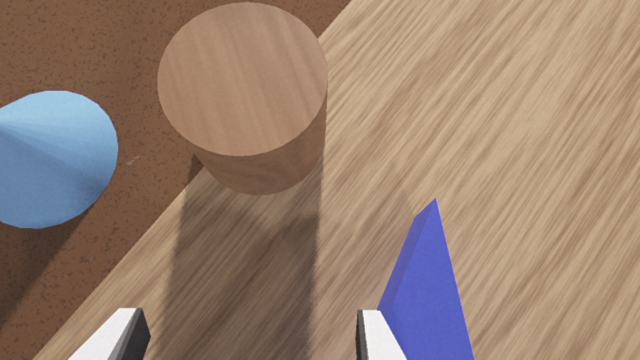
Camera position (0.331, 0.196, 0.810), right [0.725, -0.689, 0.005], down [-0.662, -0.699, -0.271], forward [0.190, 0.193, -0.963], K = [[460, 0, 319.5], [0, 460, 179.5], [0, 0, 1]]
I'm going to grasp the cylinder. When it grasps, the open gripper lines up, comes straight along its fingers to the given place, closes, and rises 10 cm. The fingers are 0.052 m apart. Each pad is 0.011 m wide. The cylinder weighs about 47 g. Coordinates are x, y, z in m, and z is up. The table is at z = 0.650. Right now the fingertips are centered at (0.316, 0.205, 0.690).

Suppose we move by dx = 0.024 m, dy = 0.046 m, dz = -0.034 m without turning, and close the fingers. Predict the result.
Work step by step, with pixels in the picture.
Open fingertips: (155, 169) and (304, 170)
Their height above the table: 0.006 m
Way in: a finger hits the cylinder at (304, 165).
Answer: A finger hits the cylinder on the way in.

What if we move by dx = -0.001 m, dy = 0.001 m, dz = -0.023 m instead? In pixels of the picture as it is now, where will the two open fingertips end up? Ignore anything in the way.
(168, 319) and (343, 320)

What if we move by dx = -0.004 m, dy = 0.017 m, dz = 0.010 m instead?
(72, 282) and (295, 284)

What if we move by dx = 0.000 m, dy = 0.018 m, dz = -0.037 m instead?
(153, 278) and (309, 280)

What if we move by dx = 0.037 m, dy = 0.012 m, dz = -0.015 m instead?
(237, 201) and (409, 203)

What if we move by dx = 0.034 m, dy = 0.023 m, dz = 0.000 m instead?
(195, 166) and (385, 168)

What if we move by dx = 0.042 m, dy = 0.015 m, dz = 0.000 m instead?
(234, 168) and (425, 170)
